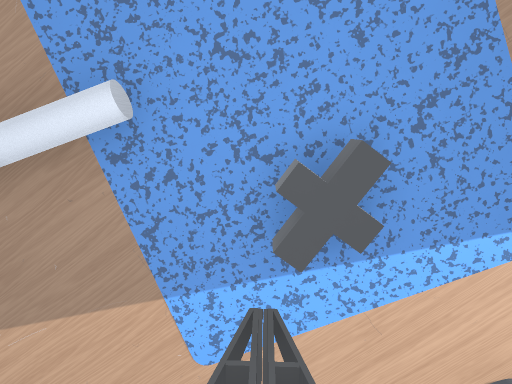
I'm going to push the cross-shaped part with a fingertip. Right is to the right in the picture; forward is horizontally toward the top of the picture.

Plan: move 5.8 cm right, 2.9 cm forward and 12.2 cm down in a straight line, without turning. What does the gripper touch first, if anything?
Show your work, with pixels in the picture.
Path of the gripper's tip: (263, 318) to (348, 185)
Height above the table: 13.5 cm to 1.3 cm
After 12.0 cm, a finger hits the cross-shaped part at (341, 201).
Answer: The cross-shaped part
